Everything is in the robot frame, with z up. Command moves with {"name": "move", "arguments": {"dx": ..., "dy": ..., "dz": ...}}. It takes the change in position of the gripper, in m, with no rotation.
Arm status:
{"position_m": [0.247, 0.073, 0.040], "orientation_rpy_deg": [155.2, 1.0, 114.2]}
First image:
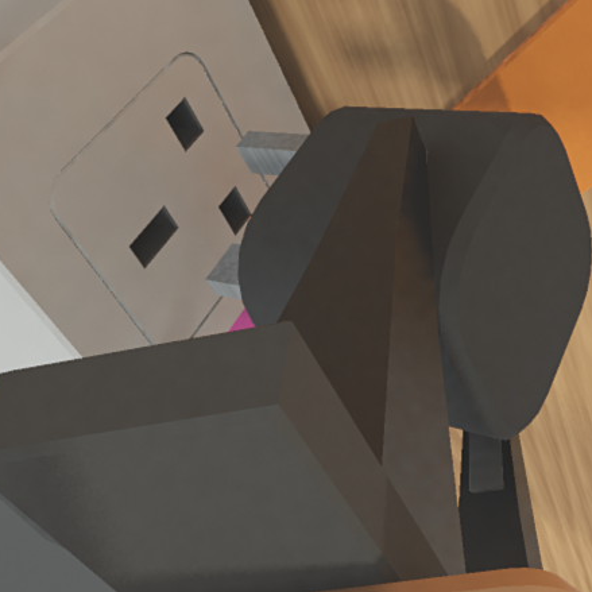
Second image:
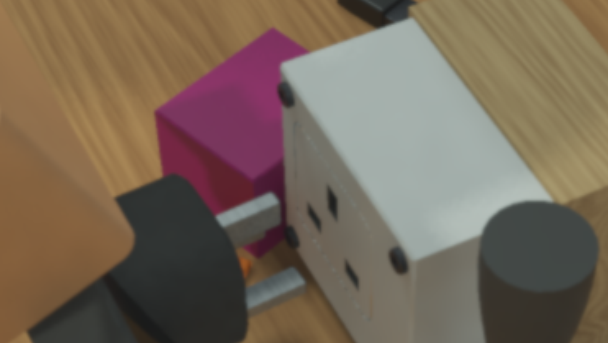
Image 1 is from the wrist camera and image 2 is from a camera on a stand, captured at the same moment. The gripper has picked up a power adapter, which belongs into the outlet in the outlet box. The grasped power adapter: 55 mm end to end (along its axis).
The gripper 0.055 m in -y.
{"name": "move", "arguments": {"dx": 0.000, "dy": -0.055, "dz": 0.000}}
